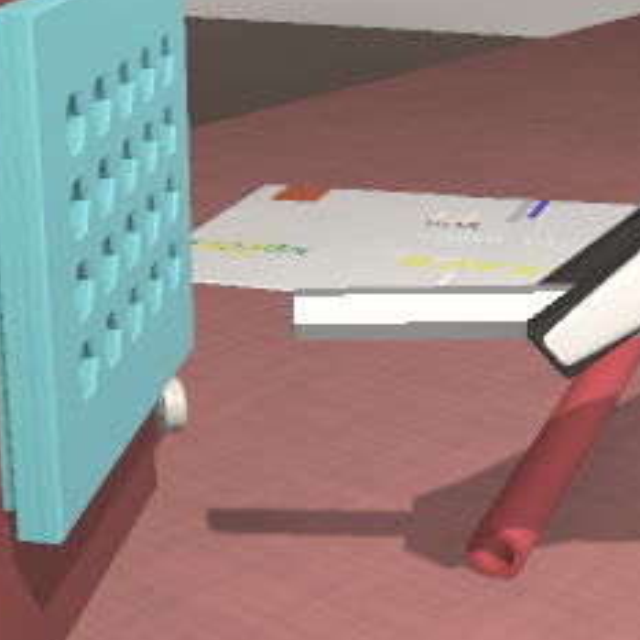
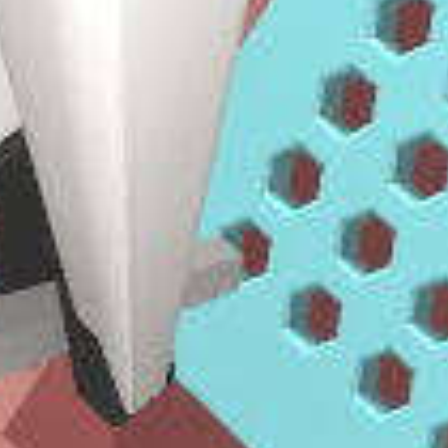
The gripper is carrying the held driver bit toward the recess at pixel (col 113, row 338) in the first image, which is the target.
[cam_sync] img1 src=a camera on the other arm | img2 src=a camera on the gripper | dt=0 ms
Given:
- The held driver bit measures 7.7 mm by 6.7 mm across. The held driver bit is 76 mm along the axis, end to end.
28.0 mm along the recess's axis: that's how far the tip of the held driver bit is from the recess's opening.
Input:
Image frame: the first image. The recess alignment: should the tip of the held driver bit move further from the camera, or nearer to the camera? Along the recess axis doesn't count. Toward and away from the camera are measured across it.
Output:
Further
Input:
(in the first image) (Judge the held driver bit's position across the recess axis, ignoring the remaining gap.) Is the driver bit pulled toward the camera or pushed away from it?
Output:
pulled
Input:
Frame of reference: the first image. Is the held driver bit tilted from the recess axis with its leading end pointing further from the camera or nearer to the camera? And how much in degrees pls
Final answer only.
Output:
Nearer, 8°
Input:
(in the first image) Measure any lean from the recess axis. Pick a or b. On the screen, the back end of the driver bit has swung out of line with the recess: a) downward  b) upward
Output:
b
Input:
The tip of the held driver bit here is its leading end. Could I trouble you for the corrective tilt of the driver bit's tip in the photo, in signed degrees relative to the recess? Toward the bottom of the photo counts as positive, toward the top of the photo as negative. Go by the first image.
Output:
-3°
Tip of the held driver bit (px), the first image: (292,314)
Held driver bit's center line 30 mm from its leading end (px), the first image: (512,312)
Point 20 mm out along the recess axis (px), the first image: (242,344)
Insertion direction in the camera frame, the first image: [-0.93, -0.04, 0.36]
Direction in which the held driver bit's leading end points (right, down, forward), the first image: [-0.97, 0.01, 0.23]
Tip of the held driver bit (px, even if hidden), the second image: (216,267)
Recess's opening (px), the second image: (311,317)
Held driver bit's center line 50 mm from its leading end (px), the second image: (20,330)
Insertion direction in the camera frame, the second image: [0.49, -0.20, 0.85]
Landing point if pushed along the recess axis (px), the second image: (319,261)
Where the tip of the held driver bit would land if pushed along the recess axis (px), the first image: (104,307)
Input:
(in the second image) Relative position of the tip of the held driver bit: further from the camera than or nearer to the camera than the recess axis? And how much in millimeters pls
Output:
Nearer, 1.7 mm
